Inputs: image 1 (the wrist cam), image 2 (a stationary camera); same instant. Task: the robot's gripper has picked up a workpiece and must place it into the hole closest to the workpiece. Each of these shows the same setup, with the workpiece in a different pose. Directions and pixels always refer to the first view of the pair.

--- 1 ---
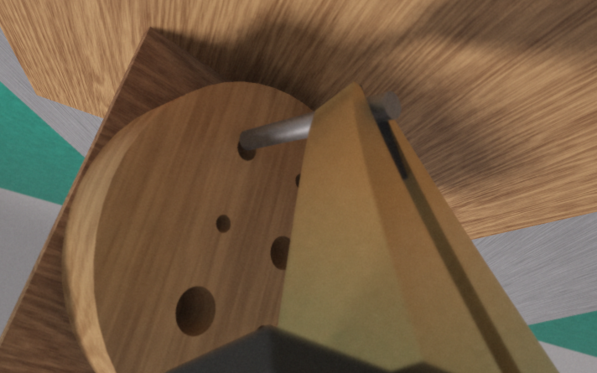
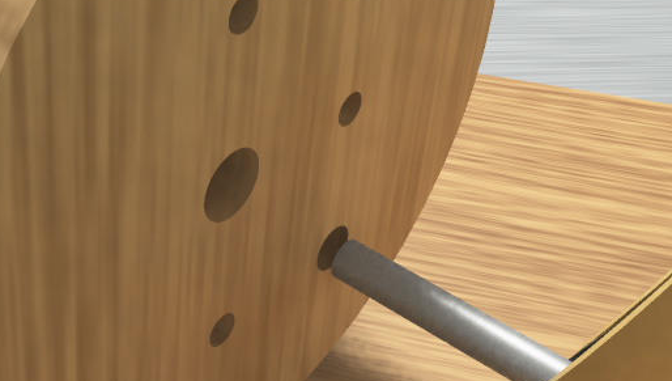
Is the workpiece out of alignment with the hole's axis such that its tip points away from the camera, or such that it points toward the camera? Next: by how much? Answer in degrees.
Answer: 0°
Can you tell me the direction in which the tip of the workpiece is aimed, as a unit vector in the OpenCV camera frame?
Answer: [-0.58, 0.17, 0.80]

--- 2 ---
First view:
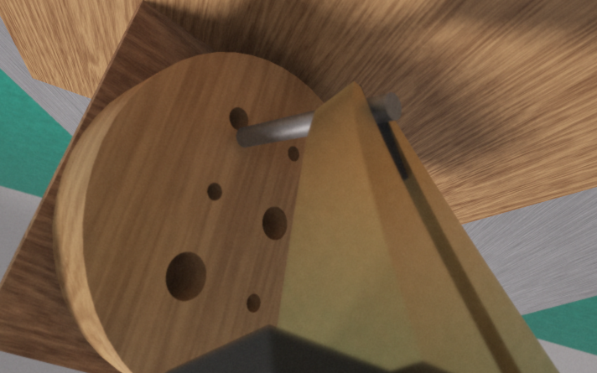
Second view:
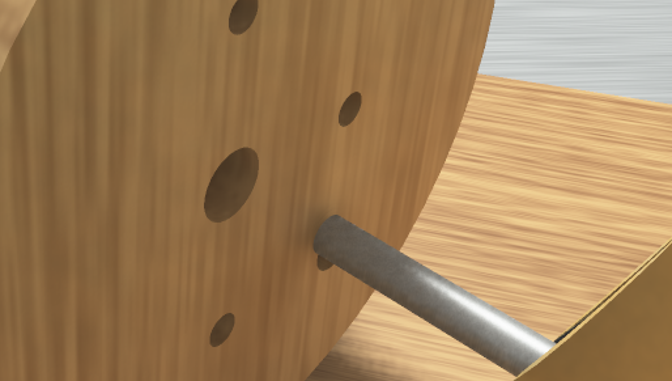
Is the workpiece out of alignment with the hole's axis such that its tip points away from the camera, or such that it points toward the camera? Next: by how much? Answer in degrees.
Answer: toward, 2°
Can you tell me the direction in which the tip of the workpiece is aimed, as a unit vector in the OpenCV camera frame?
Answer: [-0.60, 0.15, 0.78]

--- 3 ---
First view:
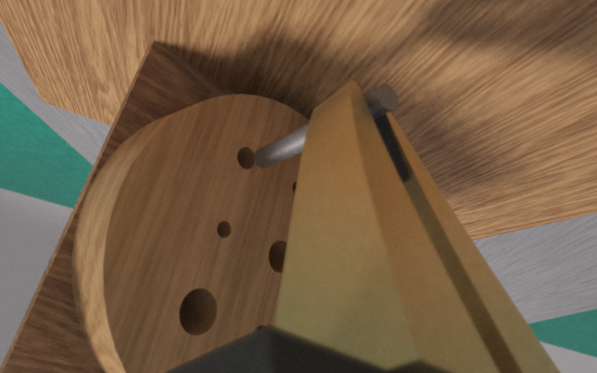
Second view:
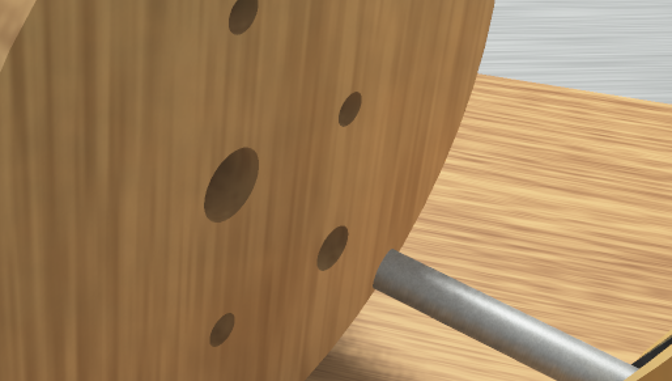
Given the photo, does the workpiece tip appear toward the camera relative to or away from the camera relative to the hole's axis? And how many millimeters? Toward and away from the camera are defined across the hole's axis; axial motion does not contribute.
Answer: toward, 1.2 mm
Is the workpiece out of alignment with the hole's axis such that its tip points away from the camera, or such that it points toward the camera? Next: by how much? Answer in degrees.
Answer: away, 5°
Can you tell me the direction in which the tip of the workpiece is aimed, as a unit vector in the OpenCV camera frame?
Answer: [-0.46, 0.32, 0.83]

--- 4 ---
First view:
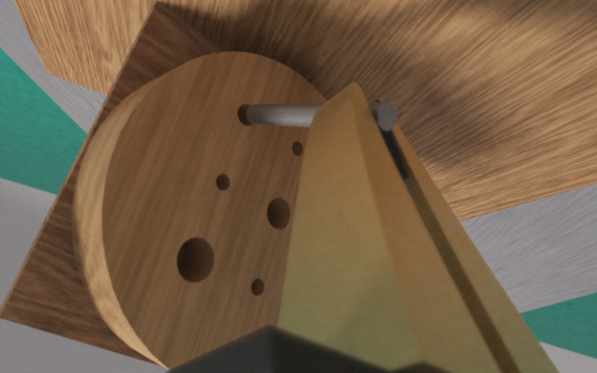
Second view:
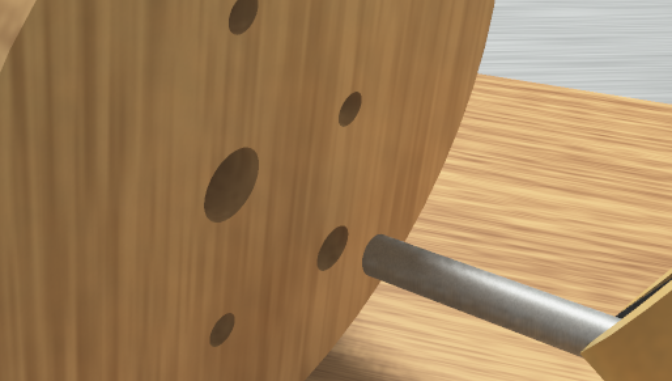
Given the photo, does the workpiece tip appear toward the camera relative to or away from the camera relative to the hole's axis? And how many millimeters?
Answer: toward, 3.1 mm
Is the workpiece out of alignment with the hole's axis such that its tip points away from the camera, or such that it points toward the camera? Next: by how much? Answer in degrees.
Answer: away, 7°
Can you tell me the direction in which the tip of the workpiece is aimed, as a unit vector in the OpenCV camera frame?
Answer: [-0.51, -0.03, 0.86]
